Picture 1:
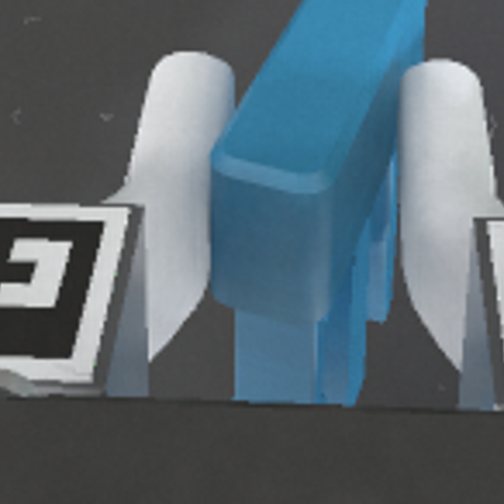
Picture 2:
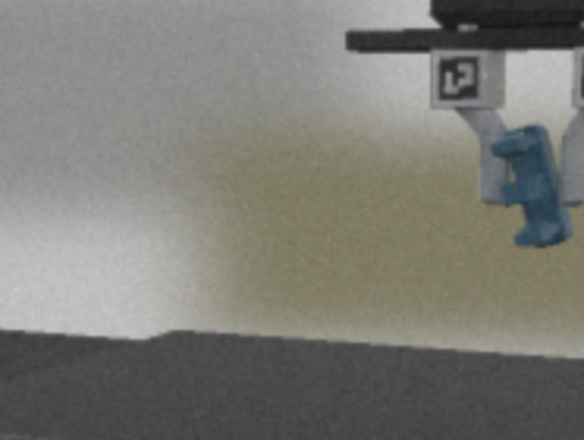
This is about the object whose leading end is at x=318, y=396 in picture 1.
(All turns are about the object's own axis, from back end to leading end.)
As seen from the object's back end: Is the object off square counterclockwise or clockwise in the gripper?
Clockwise
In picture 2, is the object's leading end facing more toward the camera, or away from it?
Toward
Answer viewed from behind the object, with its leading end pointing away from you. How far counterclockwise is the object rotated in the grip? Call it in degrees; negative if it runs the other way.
-17
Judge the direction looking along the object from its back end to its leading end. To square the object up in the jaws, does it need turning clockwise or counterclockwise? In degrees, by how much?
Counterclockwise, 17°
